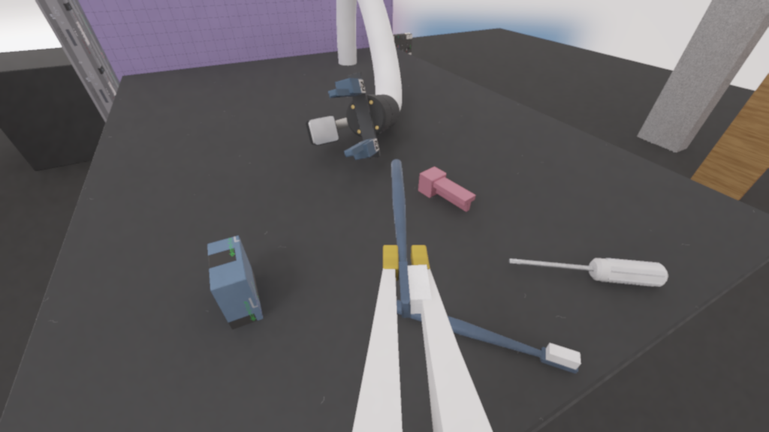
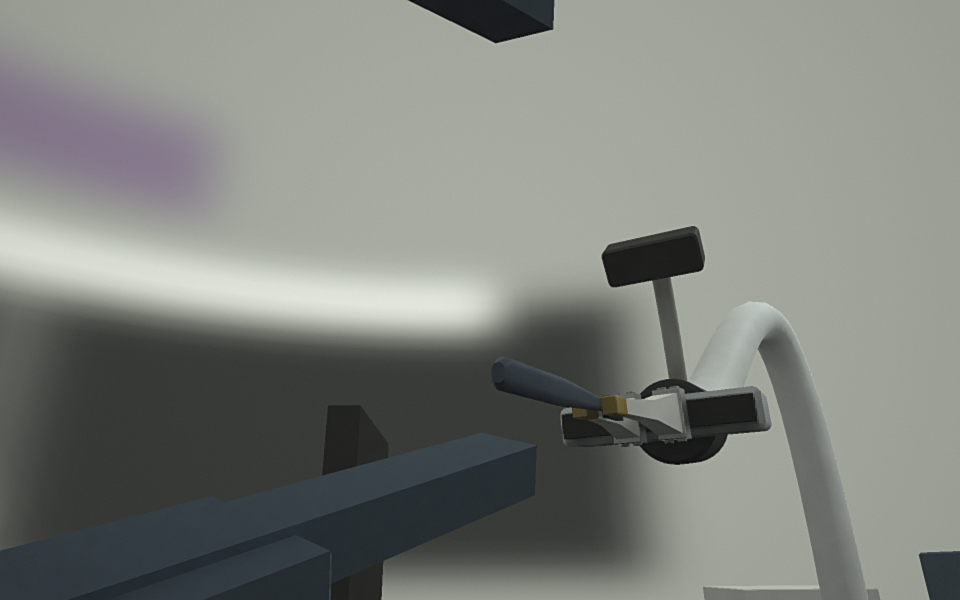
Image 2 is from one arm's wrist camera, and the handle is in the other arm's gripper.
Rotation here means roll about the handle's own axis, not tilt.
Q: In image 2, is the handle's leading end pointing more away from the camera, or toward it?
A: Toward
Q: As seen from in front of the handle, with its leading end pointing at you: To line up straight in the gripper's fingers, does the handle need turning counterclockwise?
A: Yes
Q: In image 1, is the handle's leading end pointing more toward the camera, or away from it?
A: Away
